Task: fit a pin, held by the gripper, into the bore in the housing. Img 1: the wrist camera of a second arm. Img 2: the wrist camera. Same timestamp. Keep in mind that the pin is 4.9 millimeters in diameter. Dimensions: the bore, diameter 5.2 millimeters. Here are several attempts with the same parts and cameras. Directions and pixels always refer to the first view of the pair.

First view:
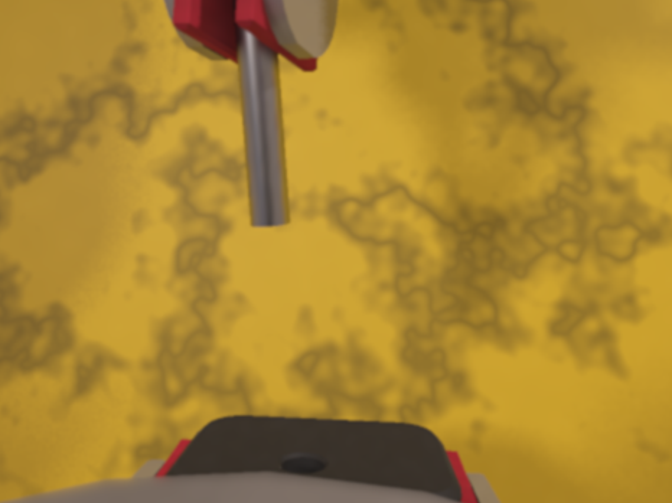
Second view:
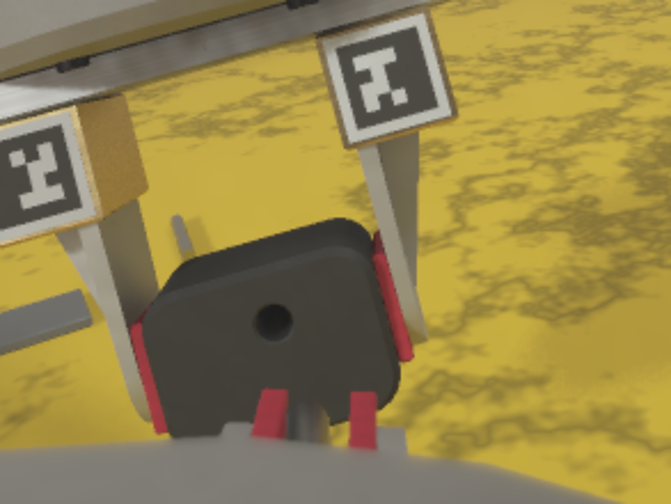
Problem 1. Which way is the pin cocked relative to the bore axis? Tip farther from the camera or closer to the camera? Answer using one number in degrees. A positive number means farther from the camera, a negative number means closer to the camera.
8
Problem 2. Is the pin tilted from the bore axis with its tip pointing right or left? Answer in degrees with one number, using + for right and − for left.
8
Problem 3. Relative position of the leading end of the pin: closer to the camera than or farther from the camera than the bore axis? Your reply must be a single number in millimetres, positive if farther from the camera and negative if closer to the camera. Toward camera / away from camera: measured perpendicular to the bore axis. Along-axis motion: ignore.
2.8
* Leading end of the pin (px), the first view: (270, 223)
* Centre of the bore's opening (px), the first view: (303, 462)
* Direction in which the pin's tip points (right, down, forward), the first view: [0.06, 0.99, 0.10]
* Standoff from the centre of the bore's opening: 27.8 mm

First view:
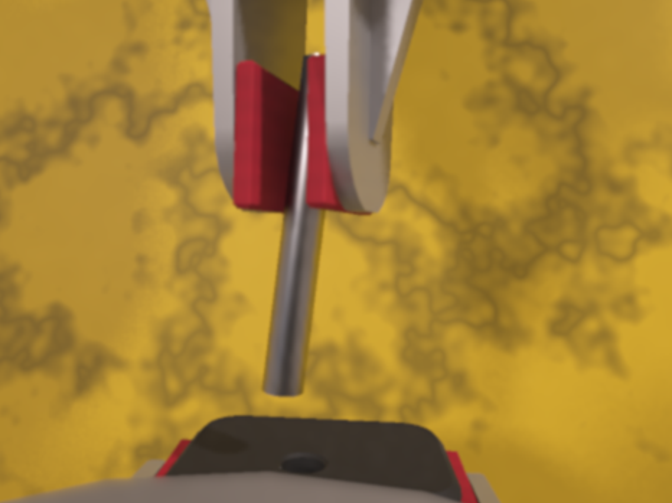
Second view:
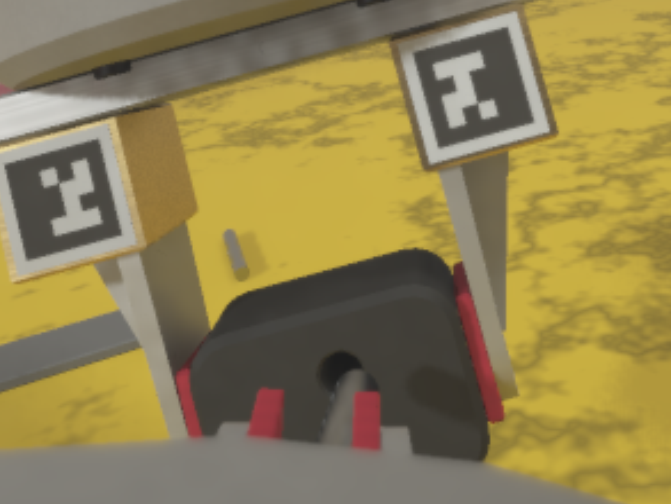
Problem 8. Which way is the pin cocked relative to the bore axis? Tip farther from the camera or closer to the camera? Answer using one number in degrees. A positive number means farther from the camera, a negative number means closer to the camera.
2
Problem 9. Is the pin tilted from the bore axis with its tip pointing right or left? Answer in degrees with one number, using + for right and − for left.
-3
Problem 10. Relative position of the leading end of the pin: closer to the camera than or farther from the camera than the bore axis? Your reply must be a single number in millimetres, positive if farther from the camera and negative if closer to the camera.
-0.8
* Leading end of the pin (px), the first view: (282, 390)
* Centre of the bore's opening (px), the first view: (303, 462)
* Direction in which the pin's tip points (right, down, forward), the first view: [-0.12, 0.99, -0.04]
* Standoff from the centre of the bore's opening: 8.6 mm

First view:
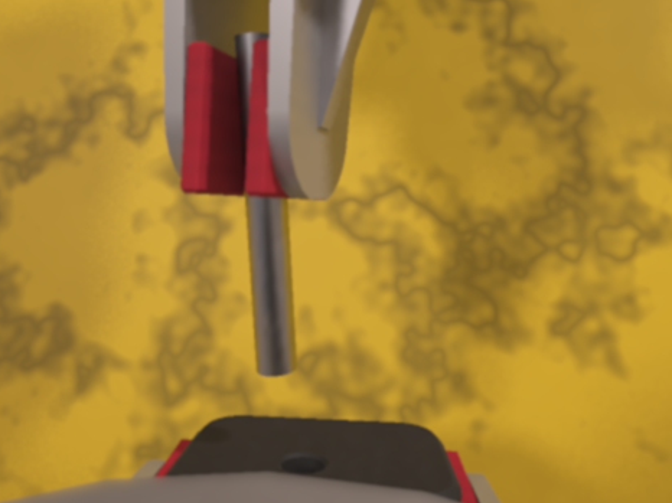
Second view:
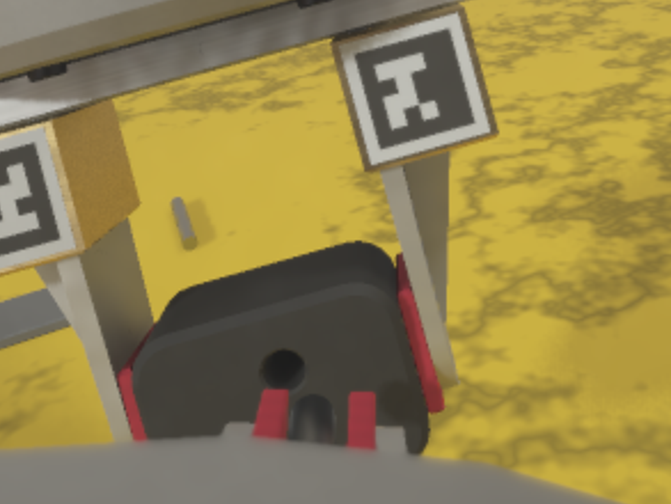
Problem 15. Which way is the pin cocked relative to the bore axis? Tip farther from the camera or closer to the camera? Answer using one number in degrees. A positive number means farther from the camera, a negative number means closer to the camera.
9
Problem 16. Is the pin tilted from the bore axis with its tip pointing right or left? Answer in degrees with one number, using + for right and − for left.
7
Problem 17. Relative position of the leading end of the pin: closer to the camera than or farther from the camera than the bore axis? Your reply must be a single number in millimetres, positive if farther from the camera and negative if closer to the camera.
1.5
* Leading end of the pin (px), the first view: (276, 368)
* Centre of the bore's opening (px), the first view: (303, 462)
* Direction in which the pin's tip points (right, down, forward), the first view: [0.04, 0.99, 0.11]
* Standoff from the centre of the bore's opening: 10.5 mm
